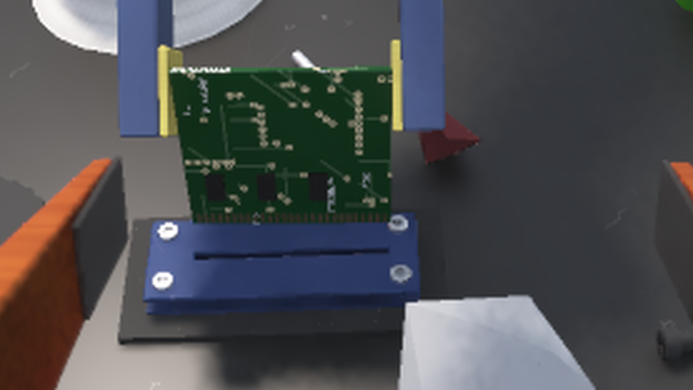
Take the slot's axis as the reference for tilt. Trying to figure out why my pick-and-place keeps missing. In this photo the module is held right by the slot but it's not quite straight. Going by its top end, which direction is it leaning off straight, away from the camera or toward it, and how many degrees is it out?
Away from the camera, 2°

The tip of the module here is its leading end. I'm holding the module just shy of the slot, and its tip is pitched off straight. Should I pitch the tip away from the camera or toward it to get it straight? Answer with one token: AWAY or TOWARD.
AWAY

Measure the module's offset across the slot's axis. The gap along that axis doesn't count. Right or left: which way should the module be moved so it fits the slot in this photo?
left

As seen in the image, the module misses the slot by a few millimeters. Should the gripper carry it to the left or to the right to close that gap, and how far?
To the left, 1.2 mm

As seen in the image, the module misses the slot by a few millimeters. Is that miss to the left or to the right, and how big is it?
To the right, 1.2 mm

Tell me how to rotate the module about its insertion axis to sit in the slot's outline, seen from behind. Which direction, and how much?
Counterclockwise, 2 degrees
